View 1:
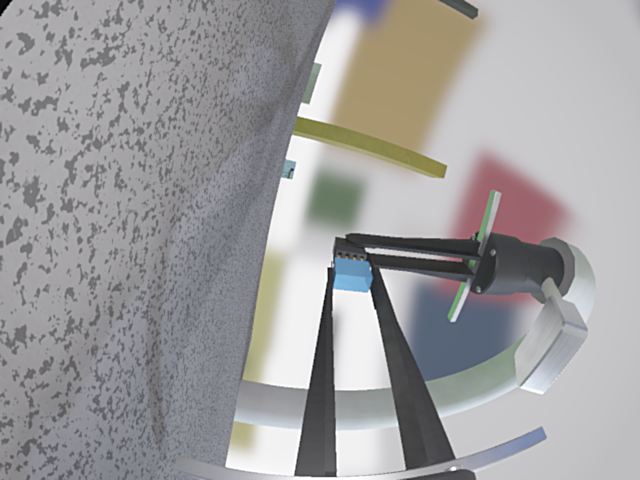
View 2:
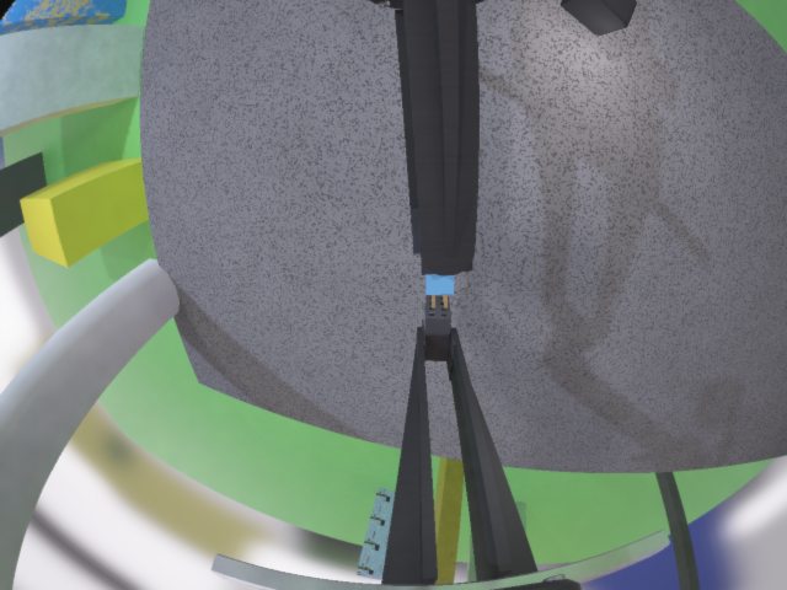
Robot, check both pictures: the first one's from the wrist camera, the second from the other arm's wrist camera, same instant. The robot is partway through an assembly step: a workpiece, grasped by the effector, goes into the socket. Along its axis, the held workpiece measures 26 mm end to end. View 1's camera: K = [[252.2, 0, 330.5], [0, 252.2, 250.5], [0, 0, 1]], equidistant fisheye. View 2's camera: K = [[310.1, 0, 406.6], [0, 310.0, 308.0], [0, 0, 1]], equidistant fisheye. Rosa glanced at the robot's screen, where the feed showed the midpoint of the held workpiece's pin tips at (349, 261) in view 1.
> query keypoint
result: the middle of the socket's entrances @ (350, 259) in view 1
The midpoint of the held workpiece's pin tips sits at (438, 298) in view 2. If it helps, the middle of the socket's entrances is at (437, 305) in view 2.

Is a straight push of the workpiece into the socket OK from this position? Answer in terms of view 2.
No. Swing the workpiece's back end 3° right, pivoting on its tip. Shift the workpiece 0.9 mm towards the camera. Then guide it straight in.
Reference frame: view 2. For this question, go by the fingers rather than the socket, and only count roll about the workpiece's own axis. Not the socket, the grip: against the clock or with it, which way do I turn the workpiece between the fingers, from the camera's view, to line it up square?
against
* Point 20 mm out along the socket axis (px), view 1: (352, 274)
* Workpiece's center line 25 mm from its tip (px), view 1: (352, 283)
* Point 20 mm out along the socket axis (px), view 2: (440, 263)
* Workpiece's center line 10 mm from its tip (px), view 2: (438, 277)
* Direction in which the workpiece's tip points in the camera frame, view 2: [0.05, 0.86, 0.50]
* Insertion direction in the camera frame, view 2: [-0.01, 0.87, 0.49]
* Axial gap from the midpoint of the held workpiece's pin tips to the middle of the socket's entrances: 3.3 mm
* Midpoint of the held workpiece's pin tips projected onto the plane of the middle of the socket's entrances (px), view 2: (438, 304)
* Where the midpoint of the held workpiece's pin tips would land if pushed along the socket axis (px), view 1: (348, 258)
